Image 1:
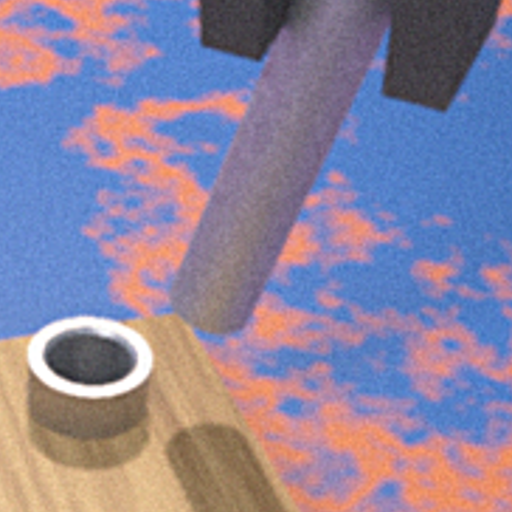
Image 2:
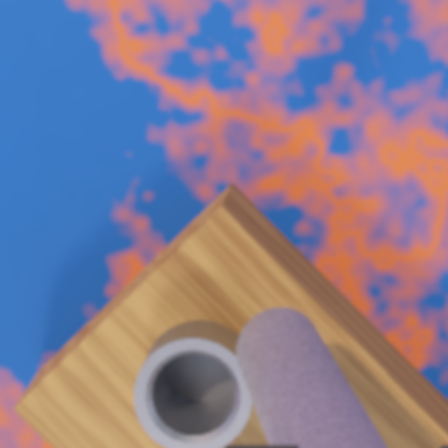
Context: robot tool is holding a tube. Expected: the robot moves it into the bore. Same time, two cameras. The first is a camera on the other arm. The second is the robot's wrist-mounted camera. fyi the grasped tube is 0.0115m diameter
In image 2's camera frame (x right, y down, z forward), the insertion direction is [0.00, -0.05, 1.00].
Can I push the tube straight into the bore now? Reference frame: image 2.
No. Tilt the tube's rear end 12° left and 4° to the far side, pivoting on its tip. Move the tube 10 mm left and 12 mm to the far side. Then slide it straight in.
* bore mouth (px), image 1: (90, 356)
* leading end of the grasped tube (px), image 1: (209, 304)
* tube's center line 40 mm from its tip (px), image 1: (317, 62)
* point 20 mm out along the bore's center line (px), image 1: (100, 235)
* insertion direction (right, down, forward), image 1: [0.01, 0.74, 0.67]
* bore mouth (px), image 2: (193, 396)
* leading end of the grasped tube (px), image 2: (278, 349)
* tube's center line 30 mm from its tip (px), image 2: (320, 435)
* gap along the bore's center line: 7 mm
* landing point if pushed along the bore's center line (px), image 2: (281, 330)
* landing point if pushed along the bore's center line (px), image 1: (203, 347)
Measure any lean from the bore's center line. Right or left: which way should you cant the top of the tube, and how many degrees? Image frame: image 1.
Left, 12 degrees
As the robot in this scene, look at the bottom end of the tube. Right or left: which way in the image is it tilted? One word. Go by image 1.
left
